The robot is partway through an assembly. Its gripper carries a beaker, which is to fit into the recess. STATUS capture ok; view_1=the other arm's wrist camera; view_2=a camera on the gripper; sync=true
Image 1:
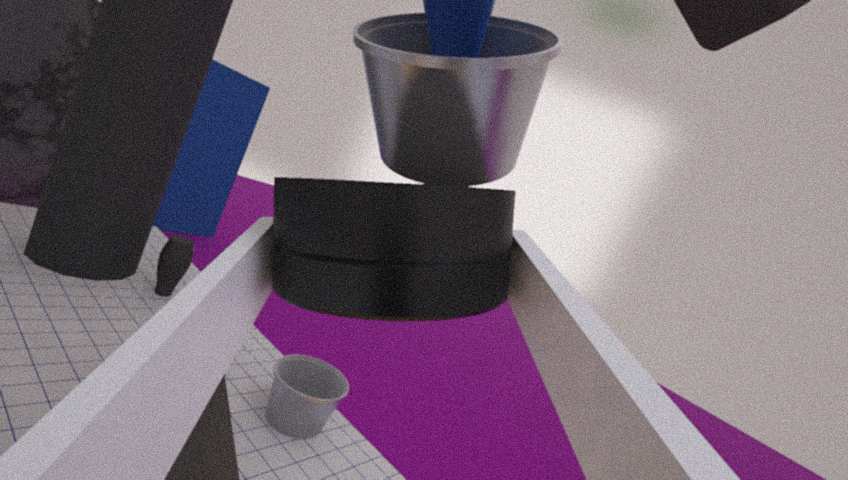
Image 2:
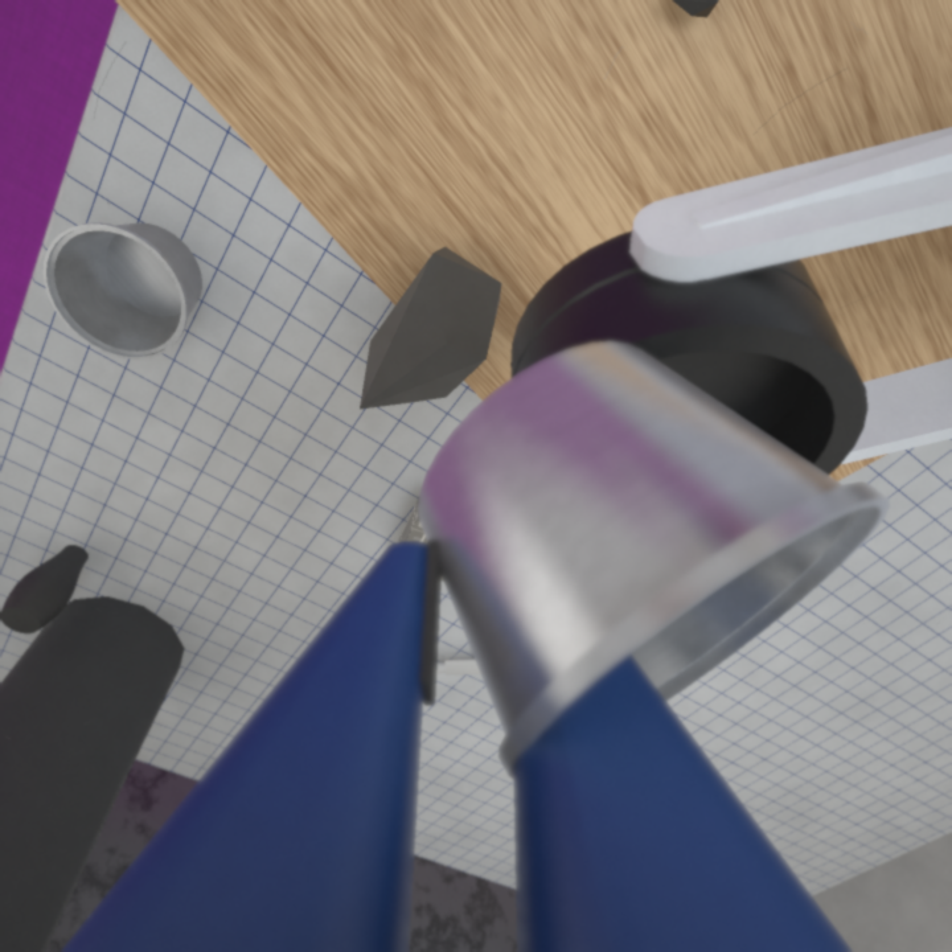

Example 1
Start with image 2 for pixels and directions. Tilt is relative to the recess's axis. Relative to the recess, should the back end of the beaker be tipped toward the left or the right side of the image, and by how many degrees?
Toward the left side, 29.0 degrees

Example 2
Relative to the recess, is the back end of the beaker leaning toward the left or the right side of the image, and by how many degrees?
Toward the right side, 29.0 degrees

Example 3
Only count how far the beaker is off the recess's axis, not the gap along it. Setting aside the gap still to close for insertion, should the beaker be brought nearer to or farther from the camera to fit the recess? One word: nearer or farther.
farther

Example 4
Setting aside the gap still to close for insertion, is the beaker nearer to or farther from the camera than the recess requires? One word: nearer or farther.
nearer

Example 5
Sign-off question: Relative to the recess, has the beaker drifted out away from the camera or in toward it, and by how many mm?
In toward the camera, 17.2 mm

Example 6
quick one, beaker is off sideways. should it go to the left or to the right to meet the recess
to the right
